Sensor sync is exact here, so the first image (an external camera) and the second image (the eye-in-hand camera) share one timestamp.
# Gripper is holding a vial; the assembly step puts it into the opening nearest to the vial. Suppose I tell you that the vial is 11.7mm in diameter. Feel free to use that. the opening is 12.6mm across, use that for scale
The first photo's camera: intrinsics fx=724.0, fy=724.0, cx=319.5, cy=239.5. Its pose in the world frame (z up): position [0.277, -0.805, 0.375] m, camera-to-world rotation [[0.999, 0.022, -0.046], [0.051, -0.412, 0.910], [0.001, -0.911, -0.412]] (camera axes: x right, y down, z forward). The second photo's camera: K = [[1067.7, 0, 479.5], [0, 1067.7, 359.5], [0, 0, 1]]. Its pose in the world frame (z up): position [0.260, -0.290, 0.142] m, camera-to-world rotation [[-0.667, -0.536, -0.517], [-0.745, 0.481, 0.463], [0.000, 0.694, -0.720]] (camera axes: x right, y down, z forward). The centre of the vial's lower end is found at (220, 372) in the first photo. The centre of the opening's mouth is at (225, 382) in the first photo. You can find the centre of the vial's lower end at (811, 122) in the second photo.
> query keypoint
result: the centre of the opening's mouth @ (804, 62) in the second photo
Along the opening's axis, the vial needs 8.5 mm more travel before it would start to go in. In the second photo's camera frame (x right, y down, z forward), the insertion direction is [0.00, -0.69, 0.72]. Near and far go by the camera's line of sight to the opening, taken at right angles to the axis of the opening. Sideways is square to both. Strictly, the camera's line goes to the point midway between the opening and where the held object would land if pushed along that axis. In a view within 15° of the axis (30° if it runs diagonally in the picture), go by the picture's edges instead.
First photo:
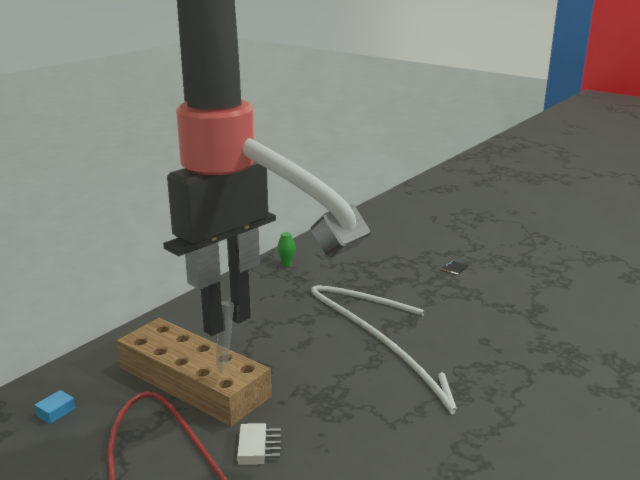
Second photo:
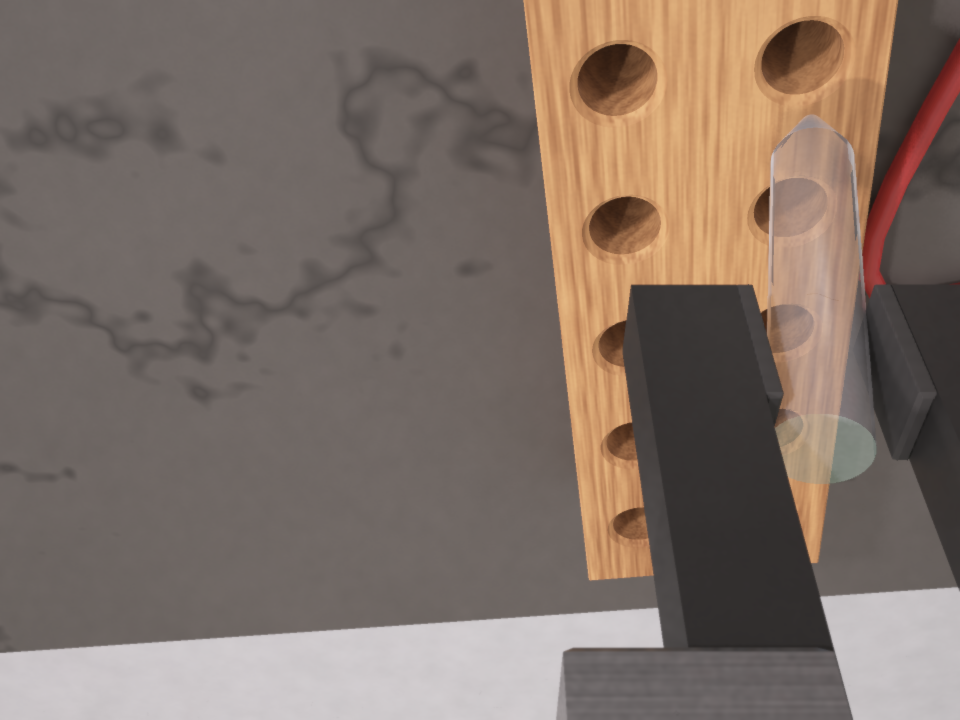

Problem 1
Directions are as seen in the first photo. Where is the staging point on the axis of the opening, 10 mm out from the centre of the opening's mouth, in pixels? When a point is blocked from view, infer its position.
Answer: (224, 373)
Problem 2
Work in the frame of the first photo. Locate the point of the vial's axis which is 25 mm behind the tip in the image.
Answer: (223, 346)
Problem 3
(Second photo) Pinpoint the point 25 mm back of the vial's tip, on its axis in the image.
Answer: (813, 222)
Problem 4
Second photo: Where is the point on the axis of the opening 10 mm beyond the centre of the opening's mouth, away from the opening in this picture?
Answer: (819, 96)
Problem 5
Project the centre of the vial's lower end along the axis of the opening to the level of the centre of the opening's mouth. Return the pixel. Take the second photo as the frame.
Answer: (798, 93)
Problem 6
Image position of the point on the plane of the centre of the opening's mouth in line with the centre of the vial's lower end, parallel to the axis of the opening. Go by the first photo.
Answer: (221, 380)
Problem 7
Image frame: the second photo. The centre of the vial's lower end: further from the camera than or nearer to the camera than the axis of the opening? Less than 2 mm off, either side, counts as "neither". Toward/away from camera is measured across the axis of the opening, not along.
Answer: Further
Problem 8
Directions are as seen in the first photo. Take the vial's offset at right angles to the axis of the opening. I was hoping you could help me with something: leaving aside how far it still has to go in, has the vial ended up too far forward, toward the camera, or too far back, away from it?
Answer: back
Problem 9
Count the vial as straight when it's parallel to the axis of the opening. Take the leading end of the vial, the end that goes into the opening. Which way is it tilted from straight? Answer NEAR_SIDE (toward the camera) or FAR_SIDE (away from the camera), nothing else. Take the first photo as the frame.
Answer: NEAR_SIDE
